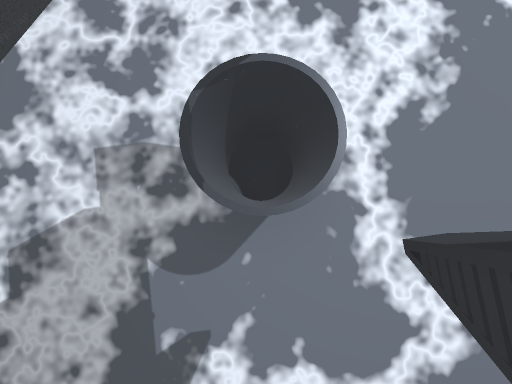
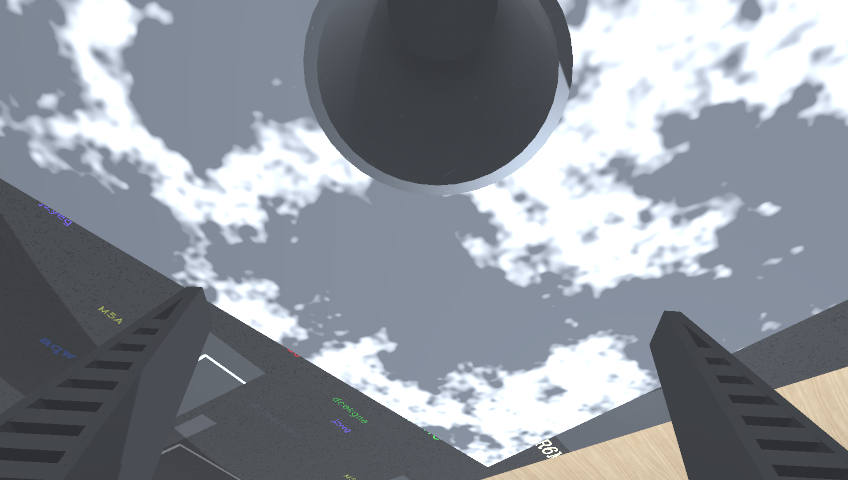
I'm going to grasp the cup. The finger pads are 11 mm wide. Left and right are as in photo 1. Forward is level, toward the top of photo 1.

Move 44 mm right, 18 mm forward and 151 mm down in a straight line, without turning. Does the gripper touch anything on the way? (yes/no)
yes
